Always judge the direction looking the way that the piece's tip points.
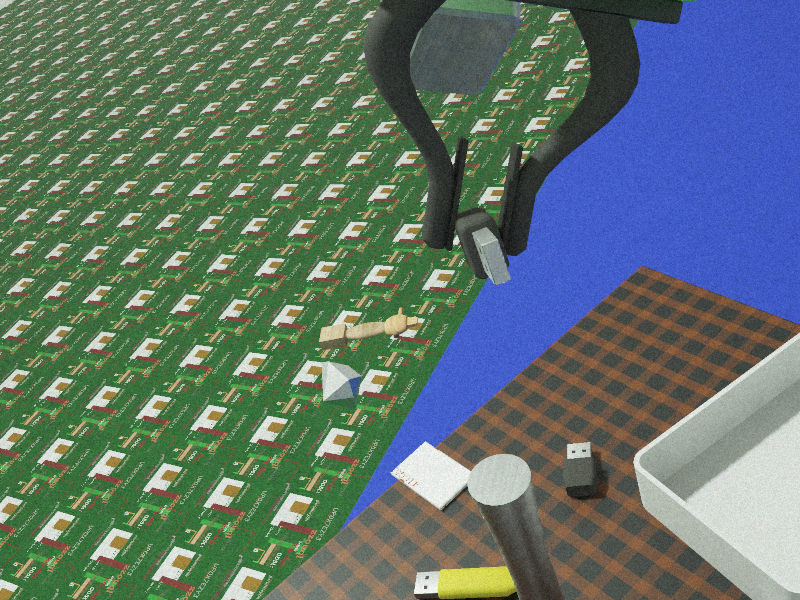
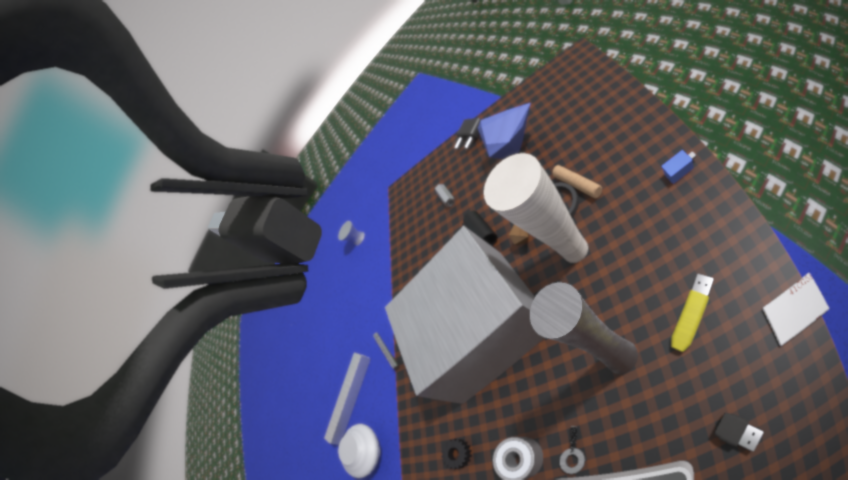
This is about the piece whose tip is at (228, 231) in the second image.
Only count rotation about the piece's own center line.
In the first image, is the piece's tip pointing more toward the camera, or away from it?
Toward

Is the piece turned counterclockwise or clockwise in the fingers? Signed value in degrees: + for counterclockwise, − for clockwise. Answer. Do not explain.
-28

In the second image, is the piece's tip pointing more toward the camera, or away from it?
Away
